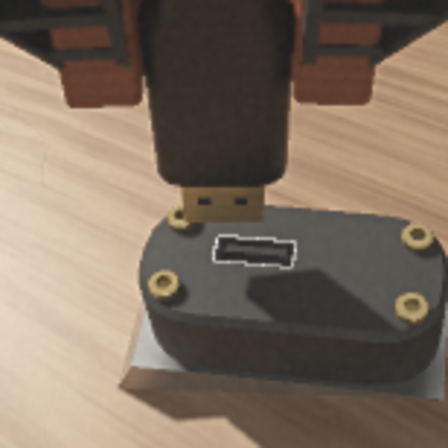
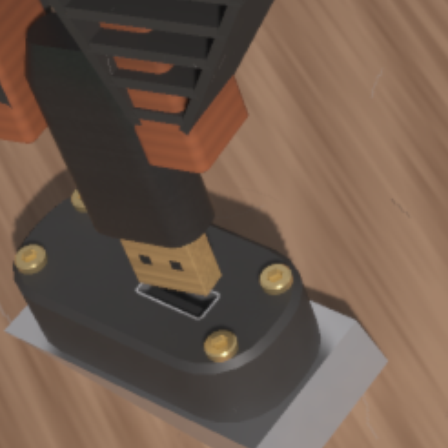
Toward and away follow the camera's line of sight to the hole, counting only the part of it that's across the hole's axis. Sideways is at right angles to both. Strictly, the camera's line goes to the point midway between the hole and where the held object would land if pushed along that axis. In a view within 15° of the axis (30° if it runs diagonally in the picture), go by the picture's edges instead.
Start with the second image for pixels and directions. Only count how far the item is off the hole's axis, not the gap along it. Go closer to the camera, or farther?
Farther.

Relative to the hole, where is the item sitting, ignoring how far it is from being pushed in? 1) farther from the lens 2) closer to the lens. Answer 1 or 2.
2

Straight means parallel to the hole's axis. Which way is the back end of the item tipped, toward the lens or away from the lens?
Away from the lens

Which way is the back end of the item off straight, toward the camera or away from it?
Away from the camera, by 7°.

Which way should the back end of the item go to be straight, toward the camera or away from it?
Toward the camera, by 7°.

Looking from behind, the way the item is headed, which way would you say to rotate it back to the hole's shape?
Clockwise.

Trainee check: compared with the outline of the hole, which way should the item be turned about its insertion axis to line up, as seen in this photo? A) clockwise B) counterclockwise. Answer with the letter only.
A

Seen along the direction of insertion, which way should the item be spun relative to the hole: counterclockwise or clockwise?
It should be spun clockwise.

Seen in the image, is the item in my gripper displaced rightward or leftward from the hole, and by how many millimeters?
Rightward, 1.2 mm

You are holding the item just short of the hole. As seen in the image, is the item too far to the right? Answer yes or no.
Yes

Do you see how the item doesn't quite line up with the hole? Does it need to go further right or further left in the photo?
It needs to go further left.
